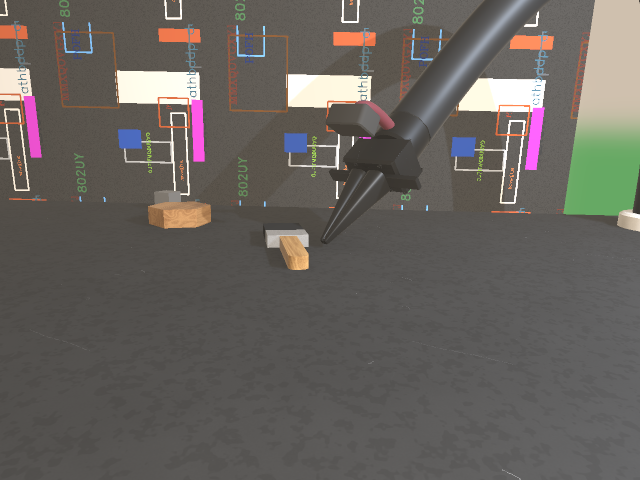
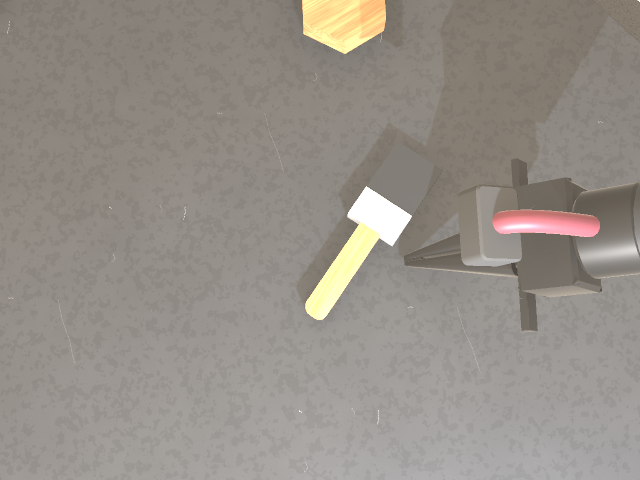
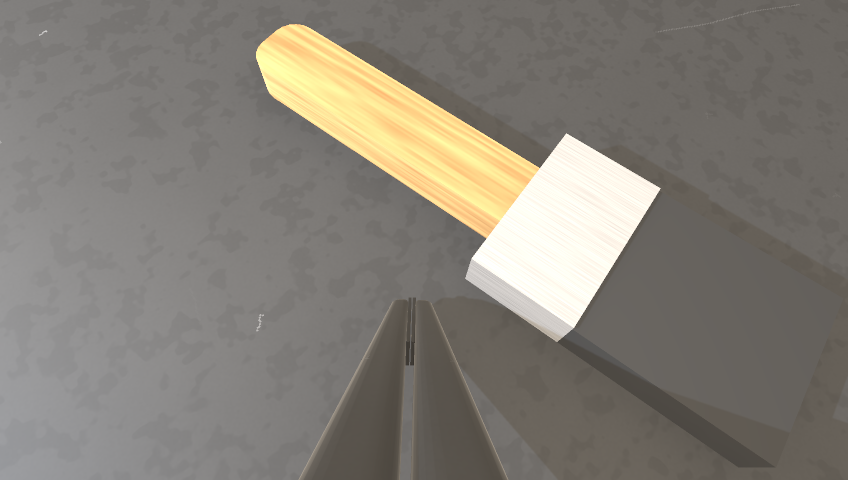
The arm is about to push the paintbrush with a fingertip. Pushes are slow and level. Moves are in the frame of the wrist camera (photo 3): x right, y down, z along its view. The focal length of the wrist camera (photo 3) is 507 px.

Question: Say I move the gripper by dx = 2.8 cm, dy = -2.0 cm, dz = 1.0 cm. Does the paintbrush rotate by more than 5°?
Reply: No.

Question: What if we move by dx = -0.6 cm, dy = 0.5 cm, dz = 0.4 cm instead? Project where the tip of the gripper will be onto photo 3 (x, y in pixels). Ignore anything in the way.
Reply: (387, 325)

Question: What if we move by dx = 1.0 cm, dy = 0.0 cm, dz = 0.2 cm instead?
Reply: (455, 307)

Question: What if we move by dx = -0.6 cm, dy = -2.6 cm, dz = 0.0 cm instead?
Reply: (383, 191)

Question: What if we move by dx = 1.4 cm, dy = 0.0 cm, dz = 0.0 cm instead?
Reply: (474, 308)
